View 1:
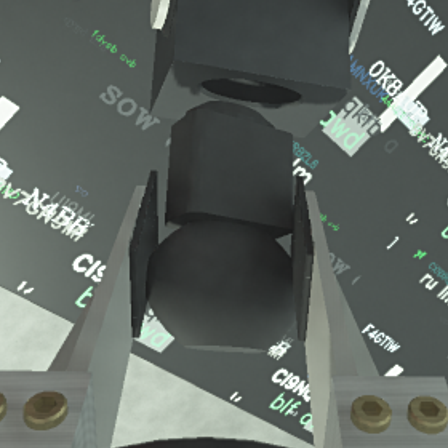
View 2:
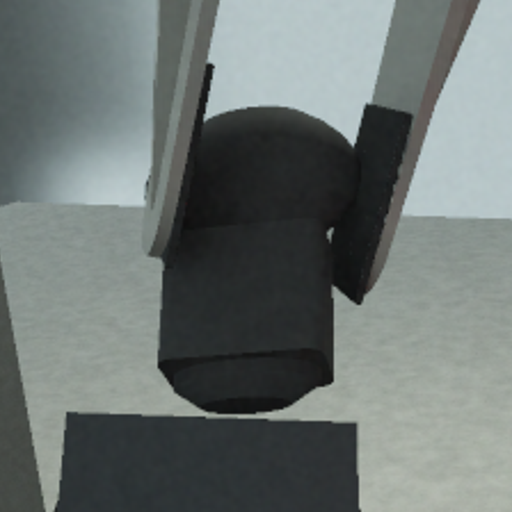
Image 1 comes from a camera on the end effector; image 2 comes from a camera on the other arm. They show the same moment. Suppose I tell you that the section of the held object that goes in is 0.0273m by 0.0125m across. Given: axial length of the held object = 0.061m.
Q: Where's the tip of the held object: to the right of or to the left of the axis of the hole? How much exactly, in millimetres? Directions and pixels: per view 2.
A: 5.4 mm right
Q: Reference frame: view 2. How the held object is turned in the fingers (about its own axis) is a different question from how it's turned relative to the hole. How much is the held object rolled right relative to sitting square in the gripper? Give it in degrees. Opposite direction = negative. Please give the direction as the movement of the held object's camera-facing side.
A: -30.1
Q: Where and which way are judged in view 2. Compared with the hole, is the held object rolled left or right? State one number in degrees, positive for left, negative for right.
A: 14.7
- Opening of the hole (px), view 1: (252, 94)
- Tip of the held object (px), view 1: (233, 110)
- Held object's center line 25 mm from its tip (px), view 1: (231, 199)
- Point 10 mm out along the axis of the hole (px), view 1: (251, 127)
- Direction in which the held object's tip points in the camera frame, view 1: [0.00, -0.92, 0.39]
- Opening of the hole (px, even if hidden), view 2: (214, 441)
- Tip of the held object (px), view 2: (245, 405)
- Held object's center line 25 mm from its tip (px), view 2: (248, 283)
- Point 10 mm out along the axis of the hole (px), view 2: (216, 390)
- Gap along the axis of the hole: 6.5 mm
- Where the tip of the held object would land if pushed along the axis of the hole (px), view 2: (244, 439)
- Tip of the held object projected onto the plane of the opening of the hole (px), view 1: (234, 88)
